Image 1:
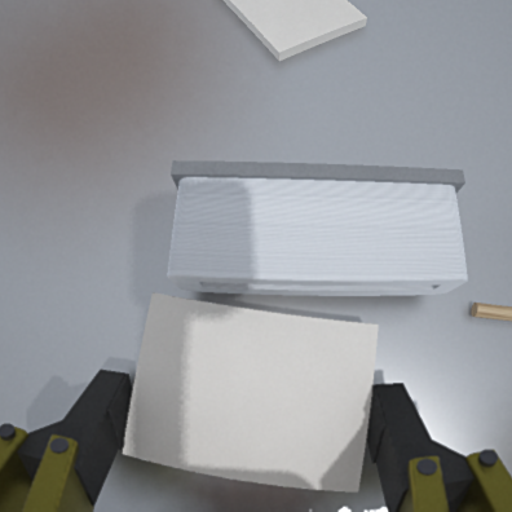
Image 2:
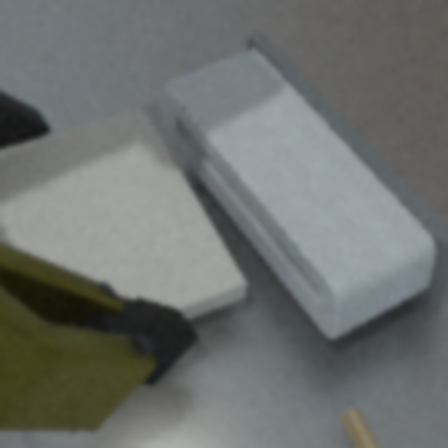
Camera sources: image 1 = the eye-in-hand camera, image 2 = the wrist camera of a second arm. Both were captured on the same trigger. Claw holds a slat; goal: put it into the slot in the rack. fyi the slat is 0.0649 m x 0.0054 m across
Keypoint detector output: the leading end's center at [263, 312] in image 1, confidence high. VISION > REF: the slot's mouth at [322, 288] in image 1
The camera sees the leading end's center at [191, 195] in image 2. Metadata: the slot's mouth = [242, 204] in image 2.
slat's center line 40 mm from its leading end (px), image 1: [242, 450]
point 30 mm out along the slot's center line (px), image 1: [322, 401]
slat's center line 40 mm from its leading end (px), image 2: [38, 248]
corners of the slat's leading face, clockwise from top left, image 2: [142, 106], [246, 283], [246, 296], [143, 120]
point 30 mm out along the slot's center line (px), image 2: [131, 256]
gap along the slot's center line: 5.4 mm
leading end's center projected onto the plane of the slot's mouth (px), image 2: [209, 187]
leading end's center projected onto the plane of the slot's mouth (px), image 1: [264, 293]
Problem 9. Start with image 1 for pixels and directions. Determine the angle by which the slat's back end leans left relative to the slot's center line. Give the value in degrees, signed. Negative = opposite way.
6
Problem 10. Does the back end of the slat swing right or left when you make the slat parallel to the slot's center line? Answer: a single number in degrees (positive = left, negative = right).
-6
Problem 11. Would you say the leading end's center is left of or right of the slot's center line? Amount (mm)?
left, 16.1 mm
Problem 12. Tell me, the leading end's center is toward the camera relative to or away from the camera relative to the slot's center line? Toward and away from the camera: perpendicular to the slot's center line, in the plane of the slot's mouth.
away
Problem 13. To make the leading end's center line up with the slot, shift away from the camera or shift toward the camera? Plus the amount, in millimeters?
toward, 8.4 mm
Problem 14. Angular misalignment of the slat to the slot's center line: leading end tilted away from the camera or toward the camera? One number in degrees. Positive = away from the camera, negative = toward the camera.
0
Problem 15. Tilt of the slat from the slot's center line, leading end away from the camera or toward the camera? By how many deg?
0°
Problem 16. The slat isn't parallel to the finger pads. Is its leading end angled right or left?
right
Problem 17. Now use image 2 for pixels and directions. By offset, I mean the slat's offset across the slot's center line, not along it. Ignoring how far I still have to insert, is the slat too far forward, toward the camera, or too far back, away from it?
It's too far back.
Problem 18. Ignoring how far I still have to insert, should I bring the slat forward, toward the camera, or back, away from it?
I should bring it forward.
